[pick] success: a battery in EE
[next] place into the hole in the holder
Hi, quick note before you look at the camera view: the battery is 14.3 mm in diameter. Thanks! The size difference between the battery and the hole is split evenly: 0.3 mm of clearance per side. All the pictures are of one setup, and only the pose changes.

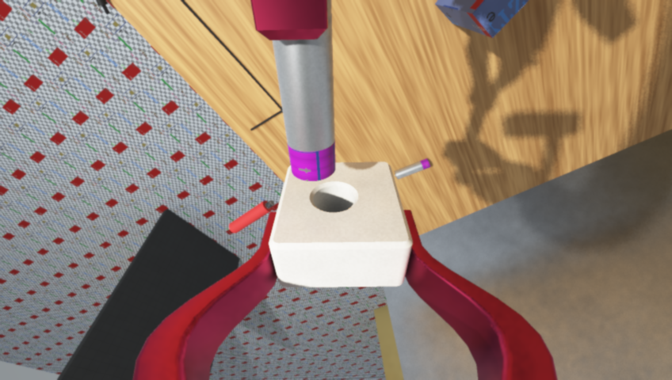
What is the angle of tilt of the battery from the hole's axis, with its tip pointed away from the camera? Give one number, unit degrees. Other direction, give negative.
0
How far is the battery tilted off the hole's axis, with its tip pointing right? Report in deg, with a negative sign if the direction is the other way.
0
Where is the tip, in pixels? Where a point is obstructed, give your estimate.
[313, 169]
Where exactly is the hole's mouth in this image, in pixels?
[333, 196]
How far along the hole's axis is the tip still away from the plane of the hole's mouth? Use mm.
11 mm

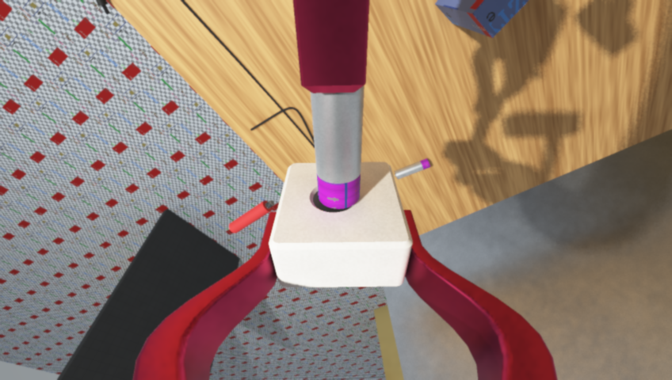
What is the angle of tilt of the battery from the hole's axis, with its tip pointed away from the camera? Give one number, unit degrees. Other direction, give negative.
0
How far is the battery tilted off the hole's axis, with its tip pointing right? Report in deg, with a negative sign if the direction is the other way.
0
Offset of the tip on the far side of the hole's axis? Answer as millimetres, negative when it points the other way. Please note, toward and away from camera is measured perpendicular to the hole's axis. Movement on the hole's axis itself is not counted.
-1
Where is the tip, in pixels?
[339, 195]
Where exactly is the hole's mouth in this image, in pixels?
[333, 196]
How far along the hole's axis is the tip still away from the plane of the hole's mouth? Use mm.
1 mm

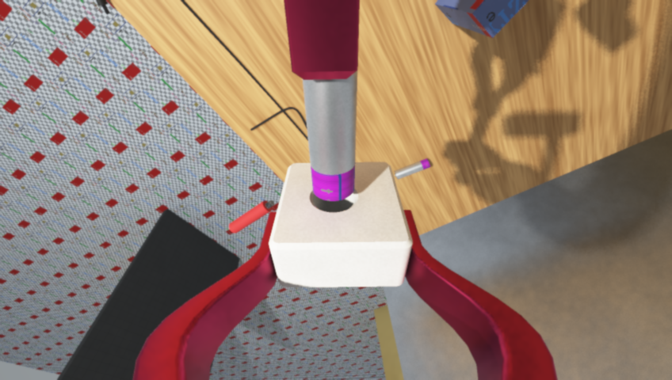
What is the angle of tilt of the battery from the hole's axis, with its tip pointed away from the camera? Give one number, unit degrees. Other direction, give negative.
0
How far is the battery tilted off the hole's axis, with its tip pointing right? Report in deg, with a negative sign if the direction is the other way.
0
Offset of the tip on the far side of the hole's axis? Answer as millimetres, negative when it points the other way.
0
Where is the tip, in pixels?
[333, 188]
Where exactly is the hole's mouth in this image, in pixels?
[333, 196]
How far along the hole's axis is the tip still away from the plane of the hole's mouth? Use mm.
3 mm
